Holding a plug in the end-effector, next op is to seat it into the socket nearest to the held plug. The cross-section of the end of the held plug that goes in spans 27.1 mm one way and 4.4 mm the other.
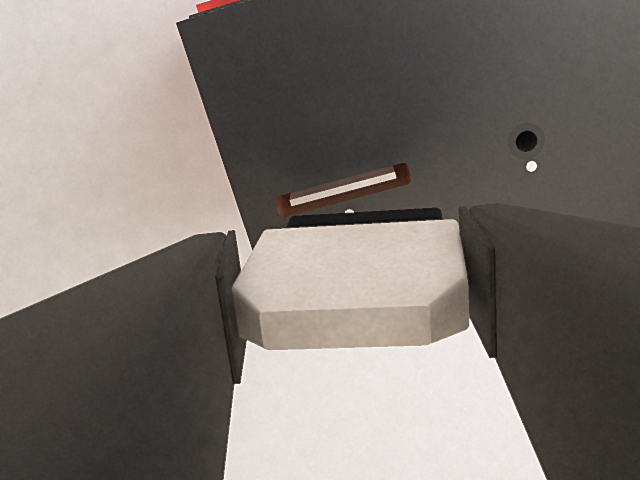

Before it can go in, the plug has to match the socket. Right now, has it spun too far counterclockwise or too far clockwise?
clockwise
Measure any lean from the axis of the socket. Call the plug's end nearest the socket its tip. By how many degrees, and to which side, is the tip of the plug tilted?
6° to the right
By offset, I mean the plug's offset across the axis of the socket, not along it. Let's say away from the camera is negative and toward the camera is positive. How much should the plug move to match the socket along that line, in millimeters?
+1.7 mm
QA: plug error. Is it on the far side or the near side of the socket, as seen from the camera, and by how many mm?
Far side, 1.7 mm
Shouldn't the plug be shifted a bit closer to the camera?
Yes
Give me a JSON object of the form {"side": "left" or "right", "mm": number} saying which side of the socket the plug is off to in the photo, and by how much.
{"side": "right", "mm": 3.5}
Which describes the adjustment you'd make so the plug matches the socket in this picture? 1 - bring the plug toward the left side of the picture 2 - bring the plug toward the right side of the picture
1
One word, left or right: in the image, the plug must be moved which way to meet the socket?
left
